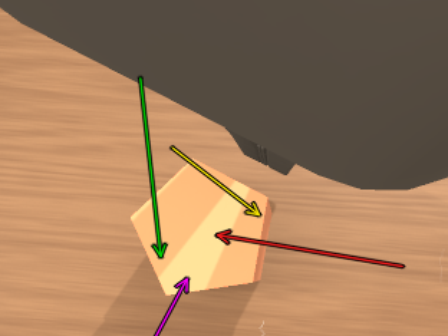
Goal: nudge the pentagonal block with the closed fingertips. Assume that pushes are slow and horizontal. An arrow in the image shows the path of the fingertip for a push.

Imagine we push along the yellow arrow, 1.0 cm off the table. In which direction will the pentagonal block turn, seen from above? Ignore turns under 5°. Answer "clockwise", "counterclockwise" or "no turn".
clockwise

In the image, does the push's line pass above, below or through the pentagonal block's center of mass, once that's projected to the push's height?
Above it

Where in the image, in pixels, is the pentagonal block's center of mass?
(212, 234)

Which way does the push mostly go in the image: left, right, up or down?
right

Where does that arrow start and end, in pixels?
From (172, 147) to (258, 214)
